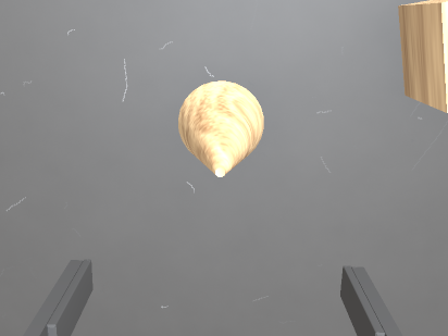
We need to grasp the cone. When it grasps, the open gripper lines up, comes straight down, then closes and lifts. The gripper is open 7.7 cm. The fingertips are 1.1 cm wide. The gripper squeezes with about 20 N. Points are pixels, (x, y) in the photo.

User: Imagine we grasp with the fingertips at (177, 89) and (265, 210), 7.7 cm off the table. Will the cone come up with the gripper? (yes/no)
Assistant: yes
